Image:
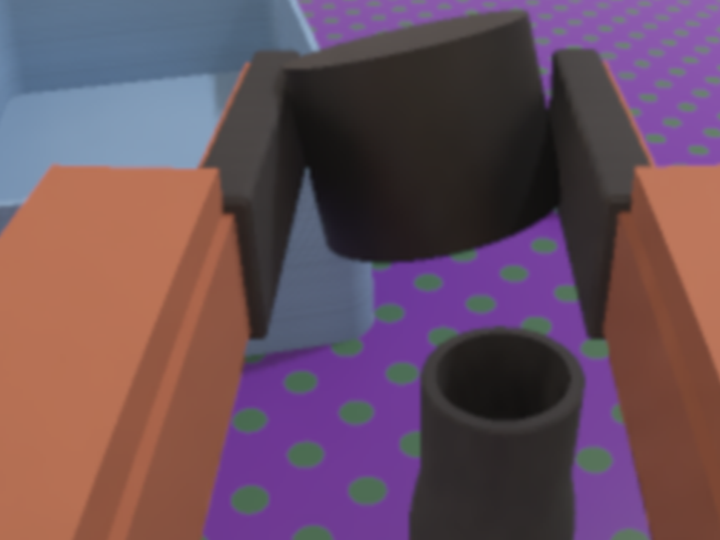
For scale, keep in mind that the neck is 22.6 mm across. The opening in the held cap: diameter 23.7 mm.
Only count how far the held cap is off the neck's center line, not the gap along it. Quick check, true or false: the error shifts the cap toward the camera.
True
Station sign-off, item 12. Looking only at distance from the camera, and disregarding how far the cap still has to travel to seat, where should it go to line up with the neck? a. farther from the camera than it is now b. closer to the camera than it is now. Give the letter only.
a
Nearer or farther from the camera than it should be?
nearer
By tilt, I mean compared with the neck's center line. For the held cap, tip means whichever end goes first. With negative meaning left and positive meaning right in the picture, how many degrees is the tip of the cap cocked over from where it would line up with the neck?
13°
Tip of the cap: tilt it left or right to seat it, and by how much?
Left by 13°
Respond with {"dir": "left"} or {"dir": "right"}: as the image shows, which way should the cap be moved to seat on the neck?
{"dir": "right"}
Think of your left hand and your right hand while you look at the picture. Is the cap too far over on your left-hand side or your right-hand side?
It's too far over on the left-hand side.
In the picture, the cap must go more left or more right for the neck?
More right
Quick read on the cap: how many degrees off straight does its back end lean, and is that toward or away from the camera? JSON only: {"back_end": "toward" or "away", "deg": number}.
{"back_end": "away", "deg": 13}
